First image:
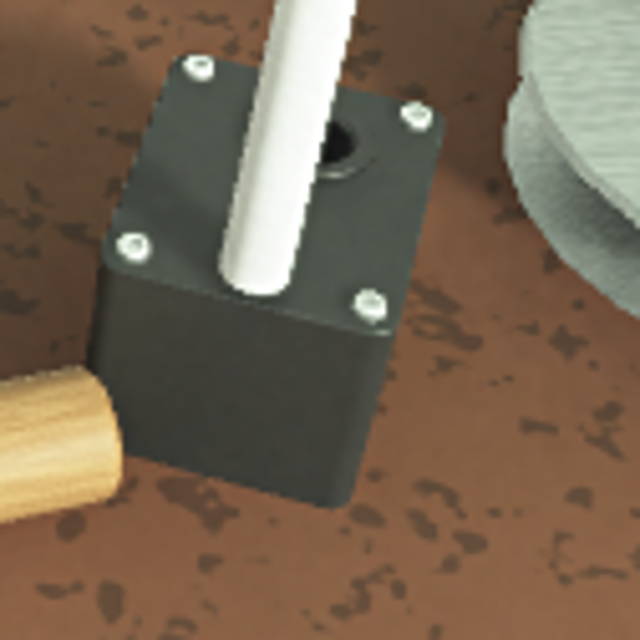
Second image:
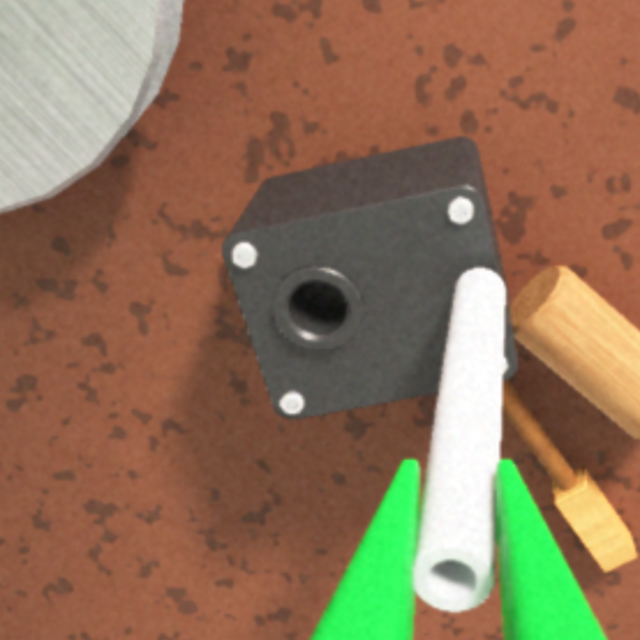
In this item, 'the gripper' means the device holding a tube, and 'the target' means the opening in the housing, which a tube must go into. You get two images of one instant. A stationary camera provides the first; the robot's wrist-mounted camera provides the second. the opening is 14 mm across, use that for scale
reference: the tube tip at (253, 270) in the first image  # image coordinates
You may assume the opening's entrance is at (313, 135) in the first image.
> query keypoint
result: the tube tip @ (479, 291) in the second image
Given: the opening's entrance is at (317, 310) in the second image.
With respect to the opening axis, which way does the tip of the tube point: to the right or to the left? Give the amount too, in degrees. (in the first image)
left, 1°
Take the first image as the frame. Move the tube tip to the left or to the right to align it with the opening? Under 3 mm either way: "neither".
right
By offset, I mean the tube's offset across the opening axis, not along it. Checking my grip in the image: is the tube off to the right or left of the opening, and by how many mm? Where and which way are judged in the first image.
Left, 5.2 mm
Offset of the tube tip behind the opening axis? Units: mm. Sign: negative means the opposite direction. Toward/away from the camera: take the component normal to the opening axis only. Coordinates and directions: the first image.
-38.7
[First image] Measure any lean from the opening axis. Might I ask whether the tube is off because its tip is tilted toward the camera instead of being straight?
Yes
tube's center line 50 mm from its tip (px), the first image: (308, 32)
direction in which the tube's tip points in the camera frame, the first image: [-0.03, 0.77, 0.64]
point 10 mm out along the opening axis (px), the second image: (311, 328)
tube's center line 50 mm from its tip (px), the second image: (469, 398)
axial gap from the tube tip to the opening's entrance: 0.5 mm
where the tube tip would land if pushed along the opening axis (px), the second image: (479, 291)
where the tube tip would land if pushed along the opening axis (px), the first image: (253, 272)
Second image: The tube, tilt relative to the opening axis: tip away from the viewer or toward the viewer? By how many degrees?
toward, 1°
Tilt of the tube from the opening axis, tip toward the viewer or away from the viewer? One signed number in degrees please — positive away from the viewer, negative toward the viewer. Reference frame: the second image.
-1
